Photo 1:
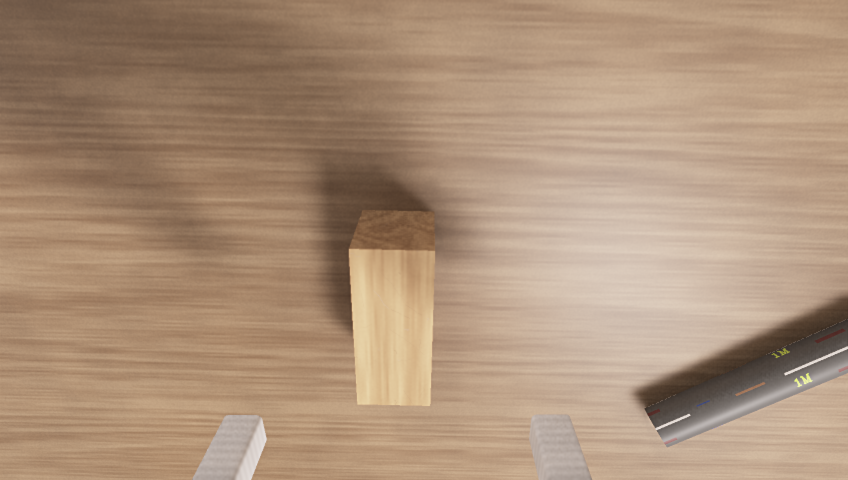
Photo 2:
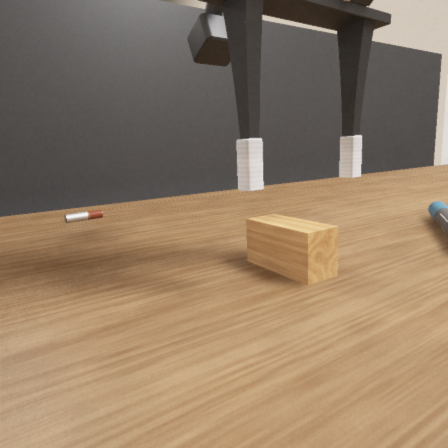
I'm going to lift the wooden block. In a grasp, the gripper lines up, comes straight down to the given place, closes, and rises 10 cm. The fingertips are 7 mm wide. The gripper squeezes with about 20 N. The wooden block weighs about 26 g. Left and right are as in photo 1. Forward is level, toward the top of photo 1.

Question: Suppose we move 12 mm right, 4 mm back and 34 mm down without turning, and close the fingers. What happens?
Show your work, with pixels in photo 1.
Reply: Open fingertips: [332, 359] and [544, 358]
Their height above the table: 21 mm
Way in: clear.
The fingers overlap it by 9 mm from their tips.
Width at the pads: 26 mm
Once gripped, the pads press on it about 10° from head-on.
Weight: about 26 g
Center of mass: [396, 307], 17 mm horizontally from the middle of where it's gripped
The pads can hold that.
Answer: It's held firmly, and lifts cleanly.
